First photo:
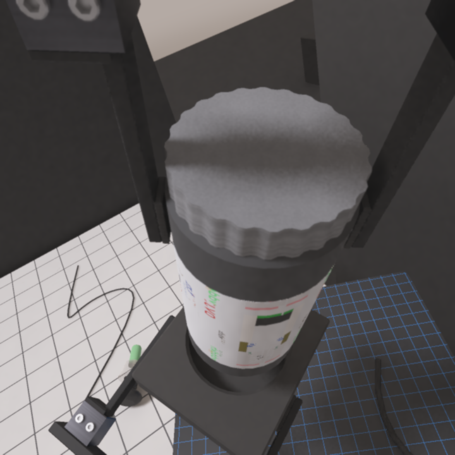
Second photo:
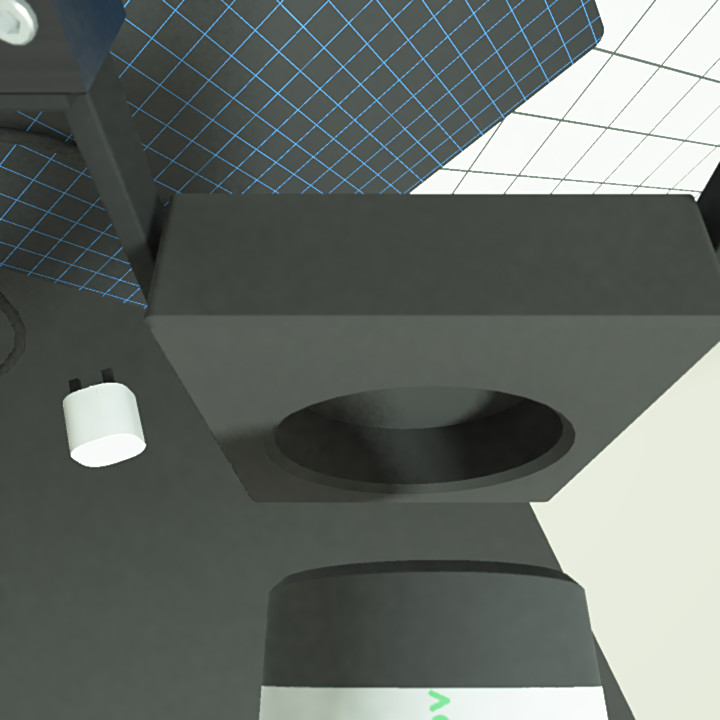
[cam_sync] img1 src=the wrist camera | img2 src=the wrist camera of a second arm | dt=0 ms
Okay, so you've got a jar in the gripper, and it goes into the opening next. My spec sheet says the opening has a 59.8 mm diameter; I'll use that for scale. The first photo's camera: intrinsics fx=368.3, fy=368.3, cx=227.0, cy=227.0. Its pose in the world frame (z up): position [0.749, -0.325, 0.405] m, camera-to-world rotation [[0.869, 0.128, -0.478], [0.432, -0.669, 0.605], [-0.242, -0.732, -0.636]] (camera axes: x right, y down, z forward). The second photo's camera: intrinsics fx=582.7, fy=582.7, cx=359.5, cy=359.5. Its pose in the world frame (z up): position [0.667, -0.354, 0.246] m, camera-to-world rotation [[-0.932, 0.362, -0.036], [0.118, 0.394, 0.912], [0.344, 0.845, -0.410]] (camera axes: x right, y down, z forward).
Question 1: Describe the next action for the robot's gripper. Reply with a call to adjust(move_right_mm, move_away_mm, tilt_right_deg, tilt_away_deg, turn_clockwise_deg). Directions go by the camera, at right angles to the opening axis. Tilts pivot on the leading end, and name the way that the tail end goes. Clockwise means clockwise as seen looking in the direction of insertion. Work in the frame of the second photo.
adjust(0.1, 0.3, 0, 0, 0)
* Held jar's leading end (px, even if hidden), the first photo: [241, 321]
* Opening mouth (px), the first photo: [239, 337]
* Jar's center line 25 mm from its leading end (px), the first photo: [244, 302]
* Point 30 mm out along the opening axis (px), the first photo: [241, 318]
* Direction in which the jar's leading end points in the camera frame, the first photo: [-0.03, 0.58, 0.81]
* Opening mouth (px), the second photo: [416, 452]
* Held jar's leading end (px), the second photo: [422, 584]
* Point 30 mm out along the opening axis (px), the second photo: [424, 606]
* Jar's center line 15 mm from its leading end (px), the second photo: [426, 675]
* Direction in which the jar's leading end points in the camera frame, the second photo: [0.00, -0.88, 0.48]
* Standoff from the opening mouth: 26 mm
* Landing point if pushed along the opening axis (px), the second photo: [416, 452]
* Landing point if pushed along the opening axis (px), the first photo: [239, 338]
